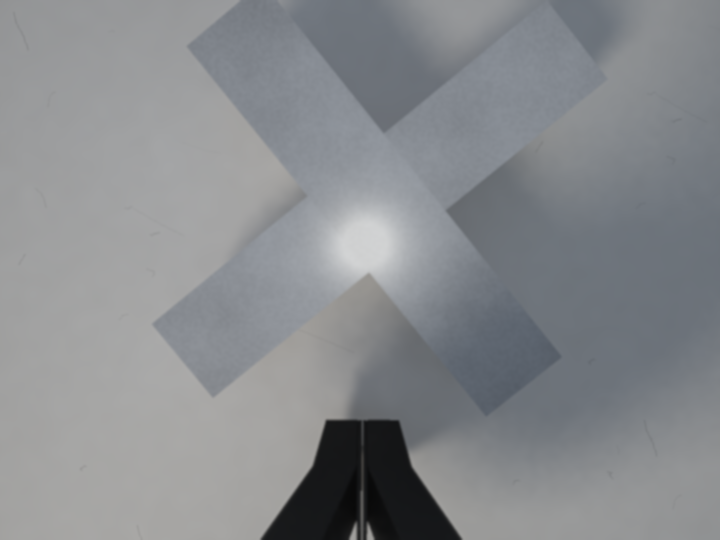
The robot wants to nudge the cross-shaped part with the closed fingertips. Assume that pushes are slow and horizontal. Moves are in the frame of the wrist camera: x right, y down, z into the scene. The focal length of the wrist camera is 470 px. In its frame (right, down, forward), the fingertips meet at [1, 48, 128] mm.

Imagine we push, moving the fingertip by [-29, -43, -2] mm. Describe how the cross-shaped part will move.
It slides, and turns clockwise by about 20° (seen from above).

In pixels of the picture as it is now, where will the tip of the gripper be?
[256, 287]

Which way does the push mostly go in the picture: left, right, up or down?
up
